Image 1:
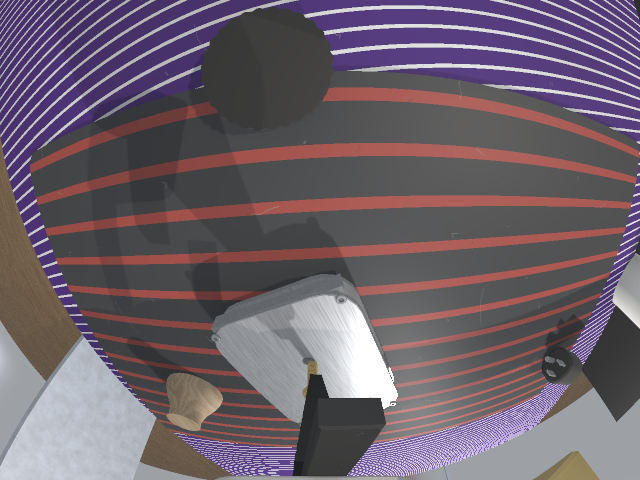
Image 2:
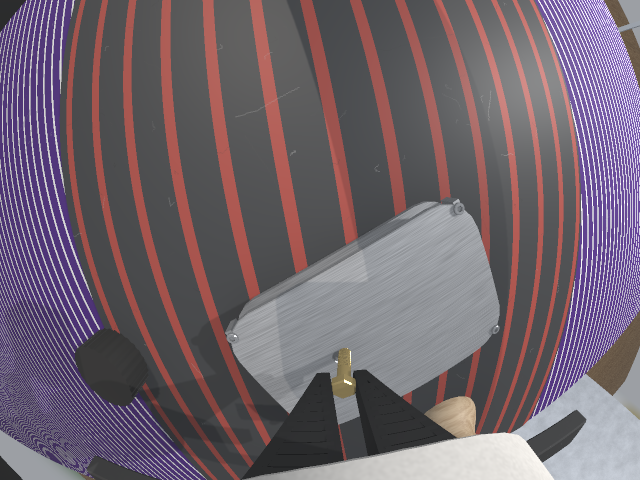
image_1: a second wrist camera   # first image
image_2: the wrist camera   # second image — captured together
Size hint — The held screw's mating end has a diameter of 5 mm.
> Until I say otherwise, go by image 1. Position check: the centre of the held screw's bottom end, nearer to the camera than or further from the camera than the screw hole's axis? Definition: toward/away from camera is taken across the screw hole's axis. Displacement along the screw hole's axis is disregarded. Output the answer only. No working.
further

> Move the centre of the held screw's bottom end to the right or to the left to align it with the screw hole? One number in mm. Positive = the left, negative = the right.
2.0

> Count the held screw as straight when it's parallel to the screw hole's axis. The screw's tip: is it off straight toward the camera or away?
Away, by 9°.

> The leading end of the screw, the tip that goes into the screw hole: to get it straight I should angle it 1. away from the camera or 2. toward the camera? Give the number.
2
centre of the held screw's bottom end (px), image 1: (312, 364)
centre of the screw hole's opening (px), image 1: (308, 361)
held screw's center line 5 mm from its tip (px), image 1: (312, 371)
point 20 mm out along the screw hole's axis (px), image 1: (307, 395)
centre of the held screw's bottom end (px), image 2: (344, 352)
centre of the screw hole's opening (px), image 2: (340, 356)
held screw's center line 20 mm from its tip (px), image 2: (343, 388)
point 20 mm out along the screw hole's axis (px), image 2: (347, 391)
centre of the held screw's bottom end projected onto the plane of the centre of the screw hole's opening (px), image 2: (344, 351)
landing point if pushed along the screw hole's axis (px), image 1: (312, 363)

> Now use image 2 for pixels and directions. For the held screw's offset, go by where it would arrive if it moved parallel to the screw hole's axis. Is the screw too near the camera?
Yes

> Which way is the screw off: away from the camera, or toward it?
toward

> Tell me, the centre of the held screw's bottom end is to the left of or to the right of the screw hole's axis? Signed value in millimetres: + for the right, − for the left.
2.1
